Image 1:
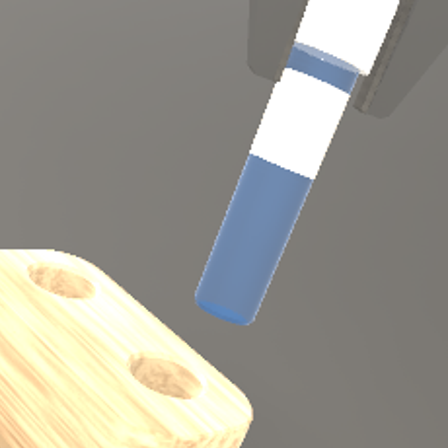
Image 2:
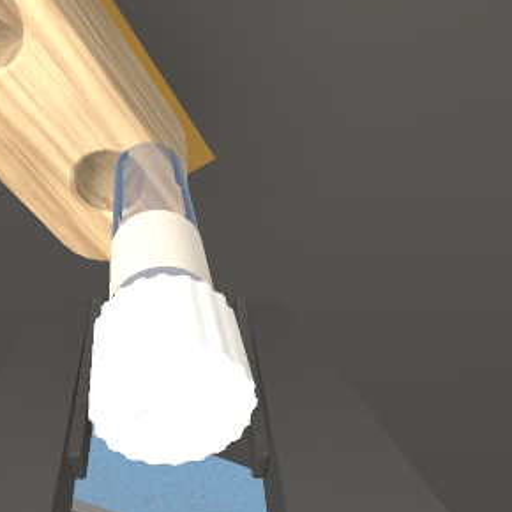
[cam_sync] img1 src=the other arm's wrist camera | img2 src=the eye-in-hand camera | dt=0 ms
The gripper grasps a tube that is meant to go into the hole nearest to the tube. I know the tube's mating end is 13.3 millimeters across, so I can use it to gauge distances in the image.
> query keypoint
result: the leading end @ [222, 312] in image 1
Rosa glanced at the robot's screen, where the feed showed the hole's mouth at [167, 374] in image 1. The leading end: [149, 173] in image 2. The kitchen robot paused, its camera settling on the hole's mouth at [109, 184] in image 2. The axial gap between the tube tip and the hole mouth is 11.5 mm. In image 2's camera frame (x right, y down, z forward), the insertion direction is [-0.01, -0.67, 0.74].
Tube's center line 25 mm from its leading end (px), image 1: [270, 193]
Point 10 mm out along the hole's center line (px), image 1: [183, 331]
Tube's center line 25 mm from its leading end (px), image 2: [155, 234]
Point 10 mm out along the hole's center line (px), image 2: [105, 210]
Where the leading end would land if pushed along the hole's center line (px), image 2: [150, 144]
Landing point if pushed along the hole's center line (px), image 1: [203, 359]
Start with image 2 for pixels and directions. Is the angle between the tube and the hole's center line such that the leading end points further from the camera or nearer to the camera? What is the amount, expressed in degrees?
10 degrees further
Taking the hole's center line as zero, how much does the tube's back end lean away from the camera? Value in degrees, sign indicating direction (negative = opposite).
-10
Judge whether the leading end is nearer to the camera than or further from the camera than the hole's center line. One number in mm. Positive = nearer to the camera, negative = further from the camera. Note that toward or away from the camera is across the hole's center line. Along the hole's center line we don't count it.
11.0
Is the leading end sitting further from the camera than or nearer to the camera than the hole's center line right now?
Nearer
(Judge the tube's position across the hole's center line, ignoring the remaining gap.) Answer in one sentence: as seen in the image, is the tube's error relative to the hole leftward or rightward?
Its error is rightward.
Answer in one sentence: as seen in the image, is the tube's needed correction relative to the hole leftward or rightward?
Its needed correction is leftward.
